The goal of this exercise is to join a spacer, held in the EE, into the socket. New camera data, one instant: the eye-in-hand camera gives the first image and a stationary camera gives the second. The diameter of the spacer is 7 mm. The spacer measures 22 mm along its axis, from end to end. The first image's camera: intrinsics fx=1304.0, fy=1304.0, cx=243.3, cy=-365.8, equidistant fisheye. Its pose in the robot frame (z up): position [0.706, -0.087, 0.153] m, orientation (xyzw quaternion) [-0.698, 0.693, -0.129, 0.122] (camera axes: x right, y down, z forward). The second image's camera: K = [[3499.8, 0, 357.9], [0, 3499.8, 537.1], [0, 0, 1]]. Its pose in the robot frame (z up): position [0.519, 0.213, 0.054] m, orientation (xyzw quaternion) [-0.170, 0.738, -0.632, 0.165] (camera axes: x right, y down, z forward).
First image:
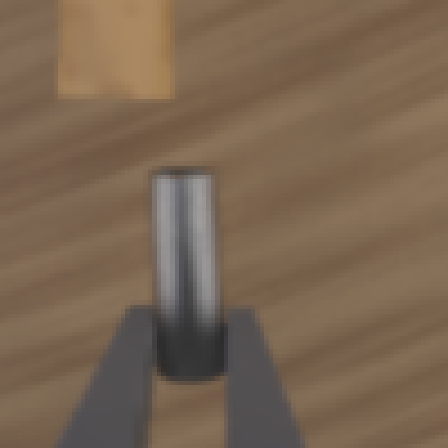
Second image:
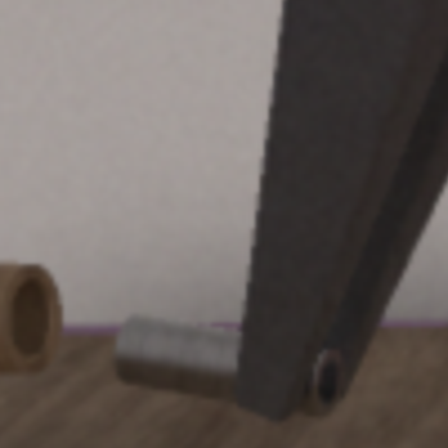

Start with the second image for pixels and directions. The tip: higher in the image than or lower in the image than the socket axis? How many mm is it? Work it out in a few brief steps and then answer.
Tip at [131, 349], socket at [32, 319]
Gap along the axis ≈ 7.3 mm
Pushed straight in, it lands at [68, 347]
Its miss has a component of 28.0 px toward the bottom of the picture
Scale that way ≈ 10.13 px/mm
Offset = 28.0 / 10.13 = 2.8 mm
Final answer: lower, 2.8 mm
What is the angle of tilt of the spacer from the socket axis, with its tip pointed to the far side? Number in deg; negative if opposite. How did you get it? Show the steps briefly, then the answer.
If it were straight, the spacer would be seen about 59° from end-on
It's seen about 63° from end-on
Its tail end leans 63 - 59 = 4° to the far side, so its tip points to the near side
Final answer: -4
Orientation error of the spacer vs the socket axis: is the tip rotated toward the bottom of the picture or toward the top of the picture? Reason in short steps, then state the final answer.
Tip at [131, 349]
20 mm back along its center line: [313, 380]
If it were straight, that would be at [310, 352]
The difference has a component of 27.4 px toward the bottom of the picture
At about 10.39 px/mm, that's 27.4 / 10.39 = 2.6 mm
Its tail end leans asin(2.6 / 20) = 7° that way, so its tip points toward the top of the picture
Final answer: up
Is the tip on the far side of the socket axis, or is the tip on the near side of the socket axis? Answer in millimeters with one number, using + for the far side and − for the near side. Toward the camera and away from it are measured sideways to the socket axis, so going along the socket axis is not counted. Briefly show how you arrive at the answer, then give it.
The second image: tip at [131, 349], socket at [32, 319]
The first image: tip at [182, 171], socket at [115, 97]
Let g be the gap along the axis, d the offset away from the second image's camera, and s the offset downward in the second image
s ≈ 2.8 mm
In the second image it looks 9.8 mm out along the axis: 0.84 g + 0.54 d = 9.8
In the first image it looks 6.7 mm across the axis (right is positive): 1.0 d - 0.02 s = 6.7
Solving: g = 7.3 mm, d = 6.8 mm
Final answer: 6.8
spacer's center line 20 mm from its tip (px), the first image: [191, 359]
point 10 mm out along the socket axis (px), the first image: [113, 198]
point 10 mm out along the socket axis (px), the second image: [120, 320]
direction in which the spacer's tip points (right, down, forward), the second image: [-0.90, -0.17, 0.39]
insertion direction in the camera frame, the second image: [-0.89, -0.04, 0.46]
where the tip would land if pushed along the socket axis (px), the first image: [182, 98]
